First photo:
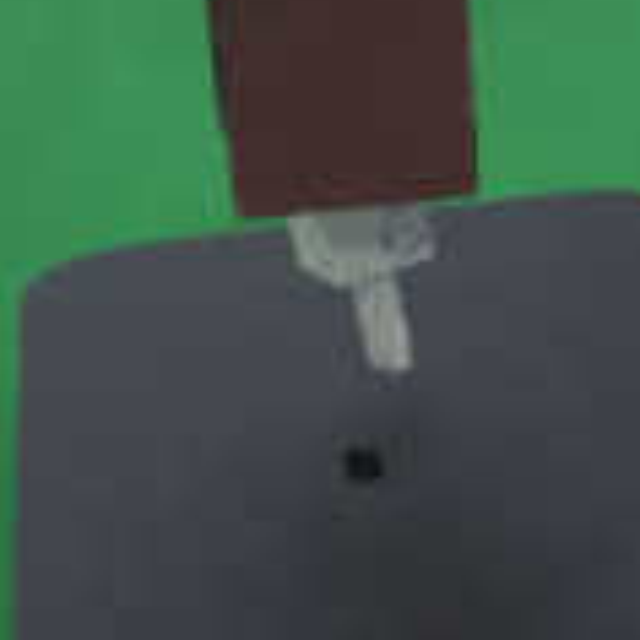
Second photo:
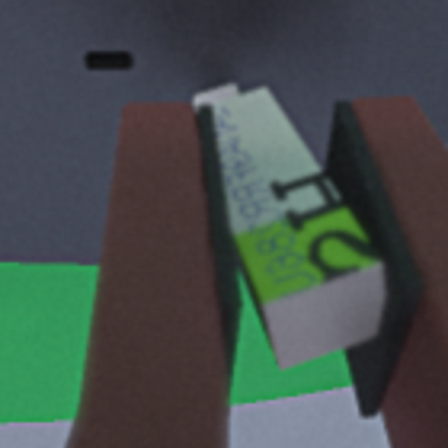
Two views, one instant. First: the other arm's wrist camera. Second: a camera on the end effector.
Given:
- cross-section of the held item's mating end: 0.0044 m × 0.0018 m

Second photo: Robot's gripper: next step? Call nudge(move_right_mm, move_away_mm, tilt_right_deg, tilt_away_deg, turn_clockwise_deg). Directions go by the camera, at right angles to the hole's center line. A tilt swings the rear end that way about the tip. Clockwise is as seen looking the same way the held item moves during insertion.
nudge(-10.0, -3.7, -8, 7, 14)
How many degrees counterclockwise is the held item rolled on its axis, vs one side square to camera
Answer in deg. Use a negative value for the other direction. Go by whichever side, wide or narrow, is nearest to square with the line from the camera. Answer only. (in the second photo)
-11.2
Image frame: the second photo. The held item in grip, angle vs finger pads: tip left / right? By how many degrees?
Left, 7.2 degrees
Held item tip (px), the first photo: (391, 363)
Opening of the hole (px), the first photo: (363, 464)
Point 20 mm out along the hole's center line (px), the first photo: (331, 144)
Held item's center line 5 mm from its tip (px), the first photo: (373, 287)
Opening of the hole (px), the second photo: (108, 61)
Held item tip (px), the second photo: (215, 97)
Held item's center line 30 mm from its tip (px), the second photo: (319, 299)
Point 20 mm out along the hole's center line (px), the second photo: (102, 198)
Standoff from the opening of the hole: 2 mm
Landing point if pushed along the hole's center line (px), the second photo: (213, 86)
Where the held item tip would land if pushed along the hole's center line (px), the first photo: (394, 391)
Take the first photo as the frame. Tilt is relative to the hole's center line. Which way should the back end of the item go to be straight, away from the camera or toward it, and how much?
Toward the camera, 6.8 degrees.
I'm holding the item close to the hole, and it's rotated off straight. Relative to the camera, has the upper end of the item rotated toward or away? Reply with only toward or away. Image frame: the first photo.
away
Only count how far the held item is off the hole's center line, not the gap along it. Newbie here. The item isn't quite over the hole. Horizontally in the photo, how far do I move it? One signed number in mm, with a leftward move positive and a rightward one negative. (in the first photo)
+2 mm
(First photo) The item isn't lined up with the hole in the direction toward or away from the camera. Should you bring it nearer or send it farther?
Nearer
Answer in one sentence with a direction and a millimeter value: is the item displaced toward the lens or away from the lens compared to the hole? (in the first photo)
It is displaced 10 mm away from the lens.
